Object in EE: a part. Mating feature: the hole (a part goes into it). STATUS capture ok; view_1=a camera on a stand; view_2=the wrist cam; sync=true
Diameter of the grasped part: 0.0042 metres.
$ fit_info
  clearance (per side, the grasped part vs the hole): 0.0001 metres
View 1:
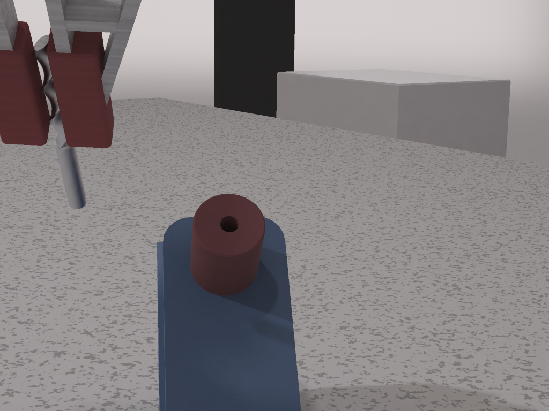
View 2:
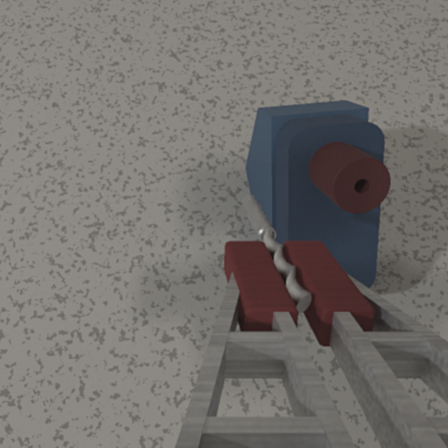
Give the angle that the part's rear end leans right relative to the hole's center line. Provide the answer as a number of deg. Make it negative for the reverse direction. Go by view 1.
-2

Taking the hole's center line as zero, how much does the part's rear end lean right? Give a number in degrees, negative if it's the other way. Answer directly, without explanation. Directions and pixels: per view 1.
-2

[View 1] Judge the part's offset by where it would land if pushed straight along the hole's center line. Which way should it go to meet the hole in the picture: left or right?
Right

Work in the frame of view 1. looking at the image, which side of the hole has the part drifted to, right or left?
left
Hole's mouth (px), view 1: [229, 224]
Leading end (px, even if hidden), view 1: [77, 202]
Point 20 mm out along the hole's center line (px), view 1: [235, 180]
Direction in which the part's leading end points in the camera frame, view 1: [-0.06, 0.51, 0.86]
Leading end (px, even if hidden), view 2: [249, 201]
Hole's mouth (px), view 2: [361, 186]
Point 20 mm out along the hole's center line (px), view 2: [394, 209]
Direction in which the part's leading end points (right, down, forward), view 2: [0.00, -0.32, 0.95]
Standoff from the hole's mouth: 9 mm
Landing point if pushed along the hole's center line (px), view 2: [243, 191]
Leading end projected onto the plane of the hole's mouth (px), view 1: [80, 220]

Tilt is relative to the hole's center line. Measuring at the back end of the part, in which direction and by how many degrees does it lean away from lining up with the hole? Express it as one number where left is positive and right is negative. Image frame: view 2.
+2°
